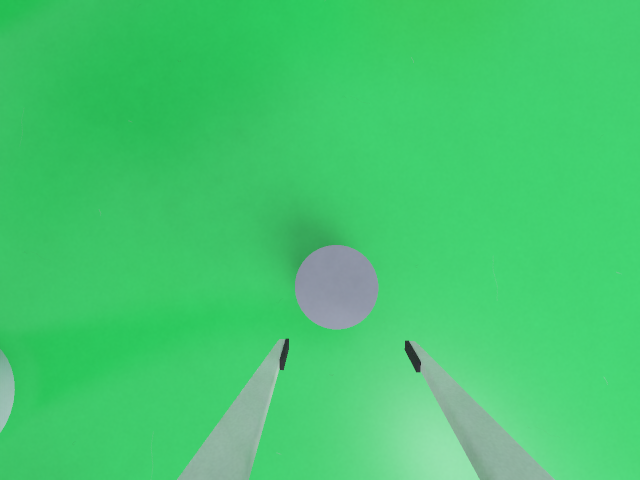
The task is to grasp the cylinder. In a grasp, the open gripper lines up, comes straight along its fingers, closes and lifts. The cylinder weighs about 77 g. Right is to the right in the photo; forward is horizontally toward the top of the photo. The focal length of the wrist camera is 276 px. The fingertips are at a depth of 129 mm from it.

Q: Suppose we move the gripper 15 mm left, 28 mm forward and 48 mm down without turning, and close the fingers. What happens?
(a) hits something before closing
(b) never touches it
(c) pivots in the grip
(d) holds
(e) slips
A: a

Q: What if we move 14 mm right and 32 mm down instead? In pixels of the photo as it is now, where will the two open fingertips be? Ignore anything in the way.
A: [319, 329] and [412, 330]

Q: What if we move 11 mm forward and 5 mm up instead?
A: [288, 320] and [406, 322]

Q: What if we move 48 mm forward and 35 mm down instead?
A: [297, 248] and [385, 249]

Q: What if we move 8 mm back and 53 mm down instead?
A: [299, 334] and [382, 336]

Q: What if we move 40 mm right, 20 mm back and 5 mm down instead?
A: [374, 384] and [488, 386]

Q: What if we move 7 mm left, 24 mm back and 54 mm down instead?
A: [288, 359] and [371, 361]

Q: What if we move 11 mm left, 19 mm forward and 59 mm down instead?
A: [285, 292] and [363, 293]

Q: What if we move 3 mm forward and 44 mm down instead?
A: [298, 320] and [384, 321]
